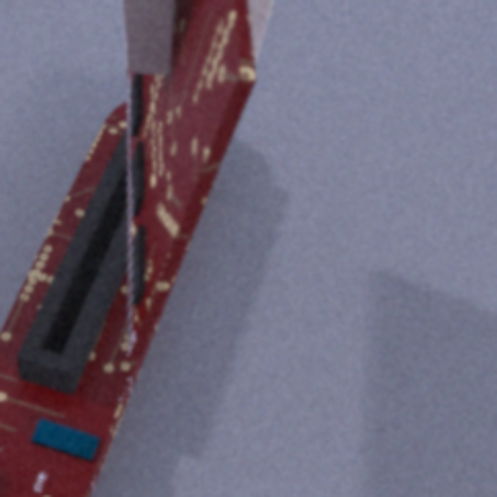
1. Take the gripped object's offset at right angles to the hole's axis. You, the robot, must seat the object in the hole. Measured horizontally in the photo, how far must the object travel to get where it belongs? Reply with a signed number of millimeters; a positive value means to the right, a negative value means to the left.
-3 mm

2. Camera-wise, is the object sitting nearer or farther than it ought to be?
nearer

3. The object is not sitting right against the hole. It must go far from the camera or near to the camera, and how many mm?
Far from the camera, by 8 mm.

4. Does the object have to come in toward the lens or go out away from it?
out

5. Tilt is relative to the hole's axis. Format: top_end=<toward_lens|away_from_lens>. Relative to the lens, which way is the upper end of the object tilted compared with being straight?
top_end=toward_lens

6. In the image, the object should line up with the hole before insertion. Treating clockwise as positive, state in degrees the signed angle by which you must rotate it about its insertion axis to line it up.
+19°

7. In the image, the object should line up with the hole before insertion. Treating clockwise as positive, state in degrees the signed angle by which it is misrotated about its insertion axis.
-19°

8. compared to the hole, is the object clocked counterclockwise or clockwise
counterclockwise

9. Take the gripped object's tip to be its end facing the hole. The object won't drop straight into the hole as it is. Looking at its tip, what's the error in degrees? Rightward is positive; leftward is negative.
-7°

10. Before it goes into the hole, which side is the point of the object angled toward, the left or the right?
It's angled toward the left.
